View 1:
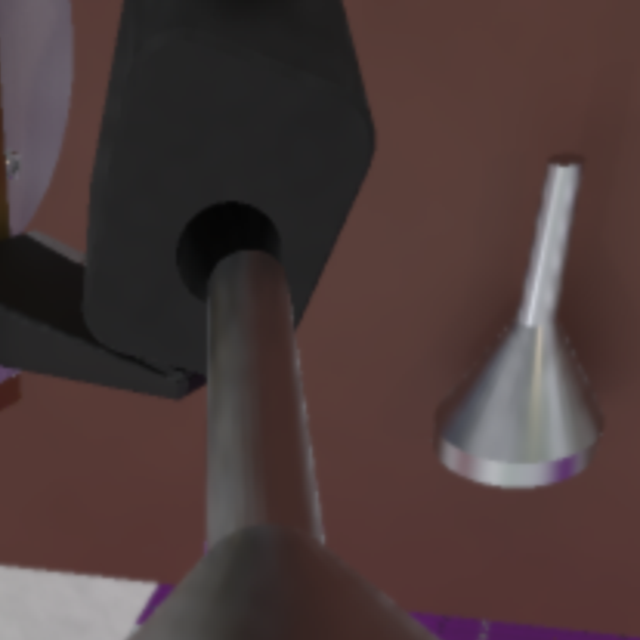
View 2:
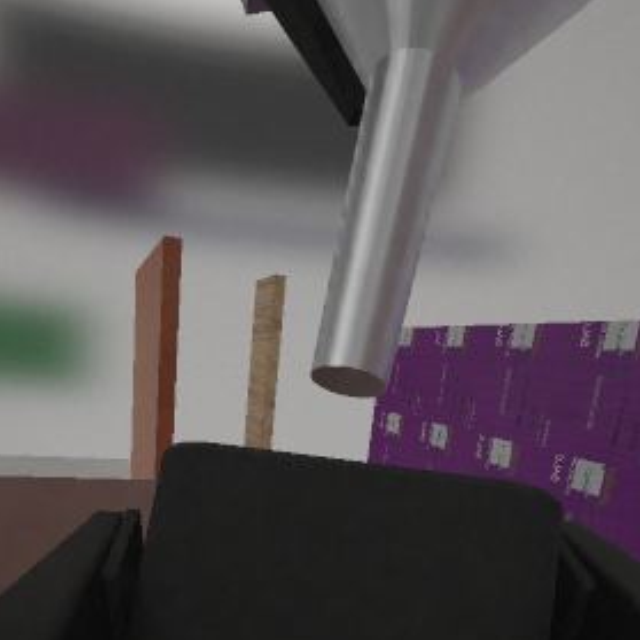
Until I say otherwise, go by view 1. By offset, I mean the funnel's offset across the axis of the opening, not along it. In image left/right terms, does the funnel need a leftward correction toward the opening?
Yes
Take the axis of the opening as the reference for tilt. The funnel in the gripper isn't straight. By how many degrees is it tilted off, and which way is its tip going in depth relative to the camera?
3°, tip toward the camera
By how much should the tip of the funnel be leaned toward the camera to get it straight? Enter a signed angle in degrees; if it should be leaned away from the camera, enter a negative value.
-3°
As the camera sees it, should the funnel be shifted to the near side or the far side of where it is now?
the far side
